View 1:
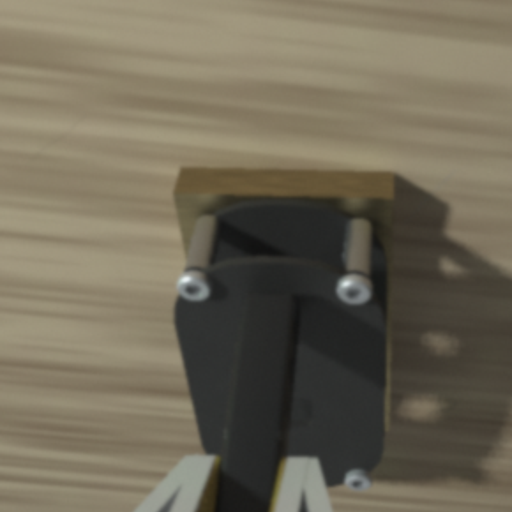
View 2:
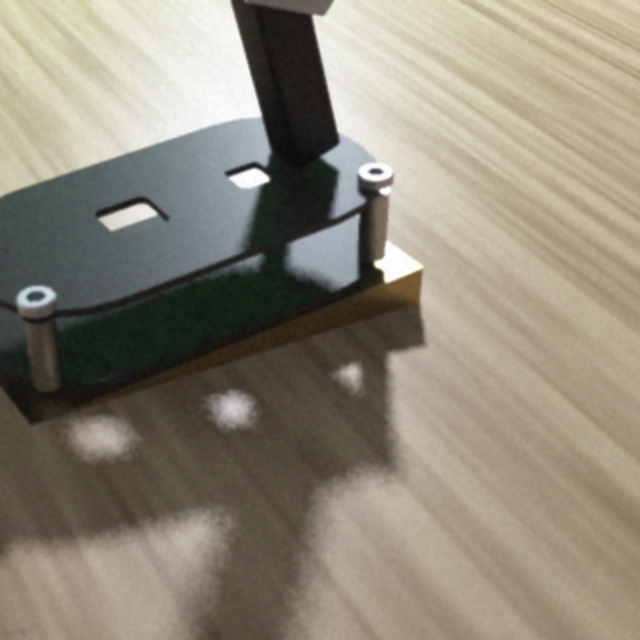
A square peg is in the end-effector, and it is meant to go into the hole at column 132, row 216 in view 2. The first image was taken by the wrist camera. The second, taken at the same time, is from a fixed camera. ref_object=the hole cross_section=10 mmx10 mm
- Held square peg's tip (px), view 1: [272, 304]
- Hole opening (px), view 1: [288, 412]
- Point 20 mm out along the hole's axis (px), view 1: [277, 501]
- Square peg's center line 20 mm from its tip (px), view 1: [260, 412]
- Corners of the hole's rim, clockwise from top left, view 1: [262, 397], [311, 398], [313, 426], [266, 425]
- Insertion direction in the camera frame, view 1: [0.01, -0.66, 0.75]
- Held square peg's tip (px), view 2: [305, 146]
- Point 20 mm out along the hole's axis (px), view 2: [122, 106]
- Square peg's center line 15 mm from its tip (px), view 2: [287, 75]
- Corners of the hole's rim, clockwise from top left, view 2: [91, 212], [143, 194], [173, 219], [119, 238]
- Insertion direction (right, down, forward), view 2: [0.07, 0.77, 0.63]
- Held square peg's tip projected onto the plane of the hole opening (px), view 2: [305, 153]
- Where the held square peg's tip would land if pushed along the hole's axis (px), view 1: [273, 299]
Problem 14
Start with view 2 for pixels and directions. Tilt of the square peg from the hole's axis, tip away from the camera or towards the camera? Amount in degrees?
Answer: 7 degrees away
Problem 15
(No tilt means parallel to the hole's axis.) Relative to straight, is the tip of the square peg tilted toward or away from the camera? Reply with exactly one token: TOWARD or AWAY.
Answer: AWAY
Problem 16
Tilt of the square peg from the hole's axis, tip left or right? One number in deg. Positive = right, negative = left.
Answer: 12
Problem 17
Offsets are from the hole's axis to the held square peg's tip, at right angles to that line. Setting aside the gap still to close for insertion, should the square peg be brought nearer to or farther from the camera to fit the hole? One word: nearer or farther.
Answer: nearer
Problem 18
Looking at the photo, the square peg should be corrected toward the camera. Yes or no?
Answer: Yes
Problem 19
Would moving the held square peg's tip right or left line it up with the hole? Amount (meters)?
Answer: 0.030 m left
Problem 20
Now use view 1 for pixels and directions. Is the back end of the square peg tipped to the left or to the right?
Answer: right
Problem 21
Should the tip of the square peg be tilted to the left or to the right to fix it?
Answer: The tip should be tilted to the right.
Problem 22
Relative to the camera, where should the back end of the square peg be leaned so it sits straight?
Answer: Toward the camera
